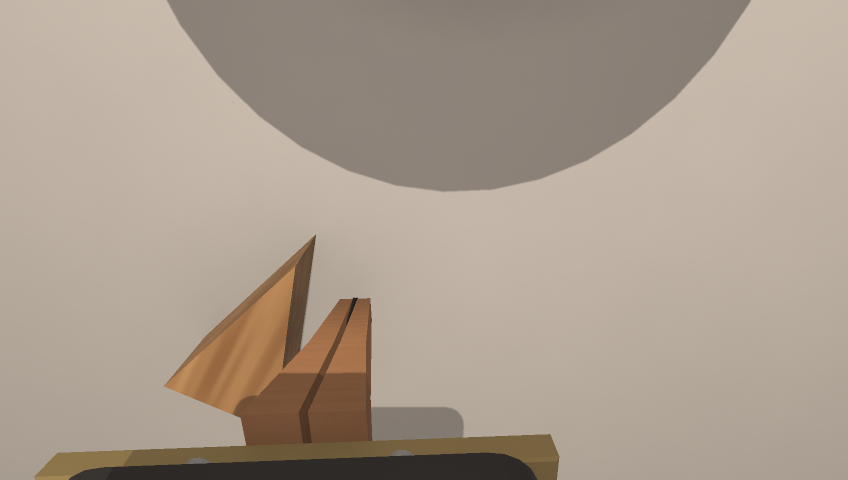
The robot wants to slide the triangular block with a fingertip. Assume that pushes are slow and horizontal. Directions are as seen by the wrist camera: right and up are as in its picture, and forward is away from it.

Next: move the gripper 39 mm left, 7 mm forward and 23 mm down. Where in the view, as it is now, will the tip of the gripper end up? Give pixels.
(248, 370)

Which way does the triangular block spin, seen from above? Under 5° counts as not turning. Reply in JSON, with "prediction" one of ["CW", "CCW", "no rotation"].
{"prediction": "CW"}
